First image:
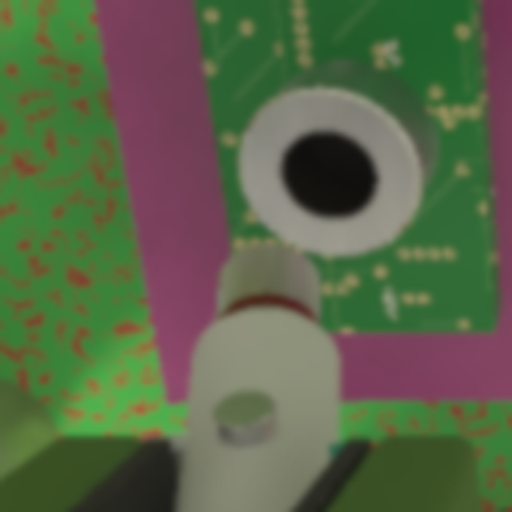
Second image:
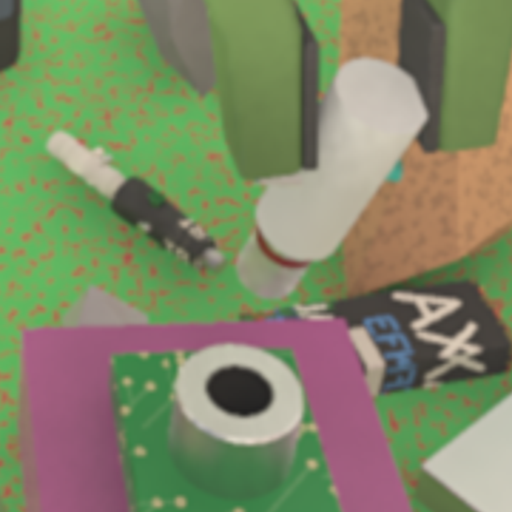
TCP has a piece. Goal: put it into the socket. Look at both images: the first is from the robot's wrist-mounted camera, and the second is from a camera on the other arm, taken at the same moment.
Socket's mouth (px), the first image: (329, 175)
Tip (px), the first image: (270, 280)
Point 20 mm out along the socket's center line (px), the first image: (291, 227)
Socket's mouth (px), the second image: (239, 390)
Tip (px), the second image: (264, 273)
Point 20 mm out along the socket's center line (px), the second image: (252, 312)
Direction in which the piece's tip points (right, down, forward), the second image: [-0.22, 0.66, 0.72]
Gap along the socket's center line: 3.13 cm
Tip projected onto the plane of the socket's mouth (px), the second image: (243, 399)
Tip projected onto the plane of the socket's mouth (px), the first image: (333, 191)
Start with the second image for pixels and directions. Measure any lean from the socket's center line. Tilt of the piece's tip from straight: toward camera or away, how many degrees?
Away, 9°
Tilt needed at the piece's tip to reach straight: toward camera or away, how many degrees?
Toward, 9°
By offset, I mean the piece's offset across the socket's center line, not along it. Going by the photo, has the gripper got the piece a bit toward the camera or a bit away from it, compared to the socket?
A bit toward the camera, 2.0 mm.
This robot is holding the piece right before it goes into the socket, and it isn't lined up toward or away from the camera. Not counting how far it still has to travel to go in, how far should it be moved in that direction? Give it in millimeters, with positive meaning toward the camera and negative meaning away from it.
-2.0 mm
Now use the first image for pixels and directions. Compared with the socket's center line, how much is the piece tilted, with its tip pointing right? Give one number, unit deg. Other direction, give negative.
-10
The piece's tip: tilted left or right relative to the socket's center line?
Left
